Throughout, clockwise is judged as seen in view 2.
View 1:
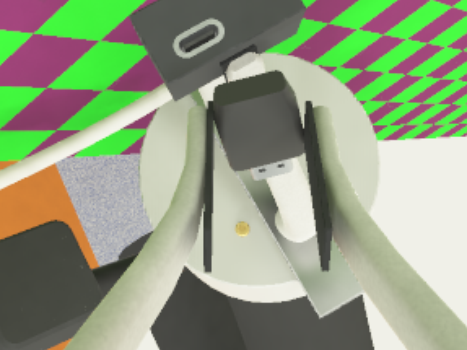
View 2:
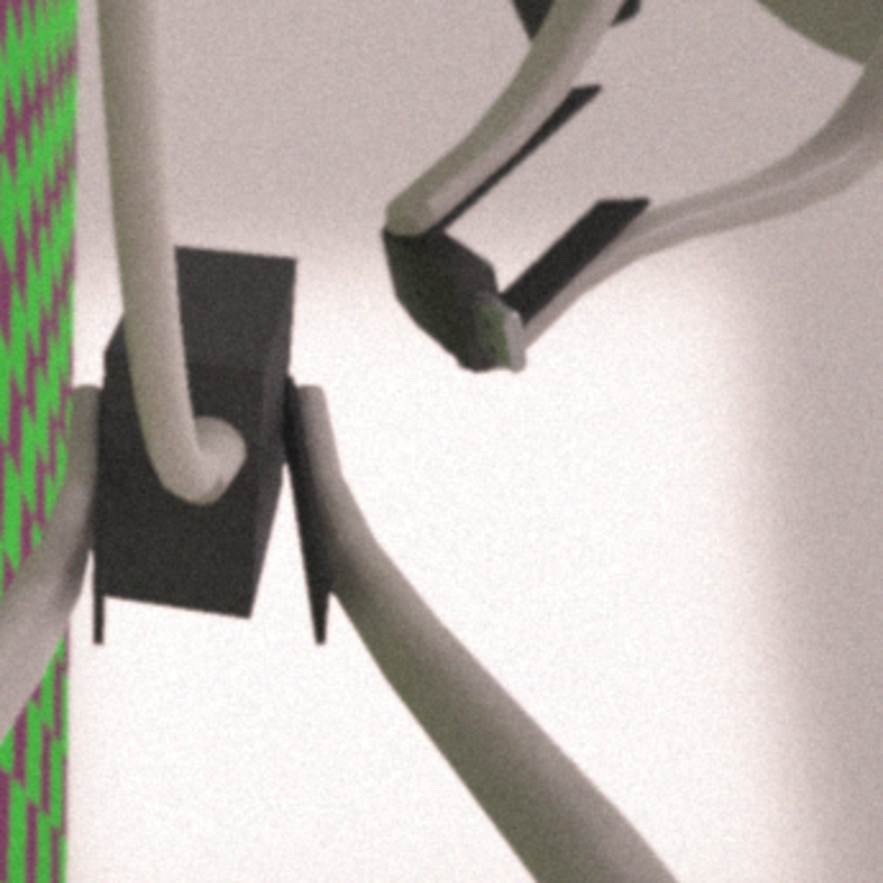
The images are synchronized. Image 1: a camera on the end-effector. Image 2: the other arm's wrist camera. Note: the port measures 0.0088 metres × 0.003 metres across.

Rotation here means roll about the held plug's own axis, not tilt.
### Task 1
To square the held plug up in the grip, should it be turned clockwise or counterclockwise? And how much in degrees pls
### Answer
counterclockwise, 10°

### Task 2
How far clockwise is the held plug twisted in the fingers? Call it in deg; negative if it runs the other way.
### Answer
+10
